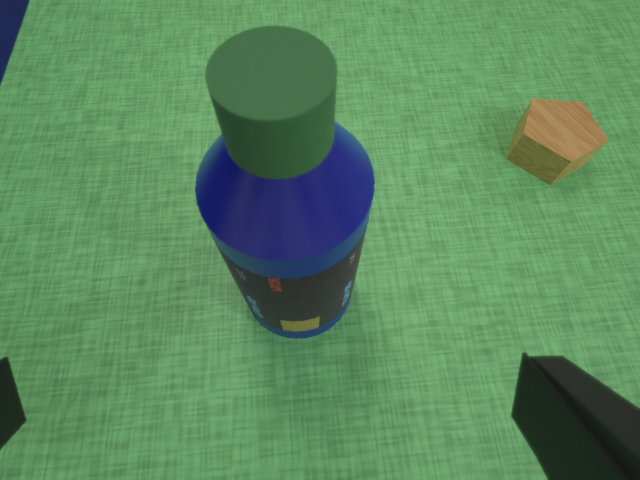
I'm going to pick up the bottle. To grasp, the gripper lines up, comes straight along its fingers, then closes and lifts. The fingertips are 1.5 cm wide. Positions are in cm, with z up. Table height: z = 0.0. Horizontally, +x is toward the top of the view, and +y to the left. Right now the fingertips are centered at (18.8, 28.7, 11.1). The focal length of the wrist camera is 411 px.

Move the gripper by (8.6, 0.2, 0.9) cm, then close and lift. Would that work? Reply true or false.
true
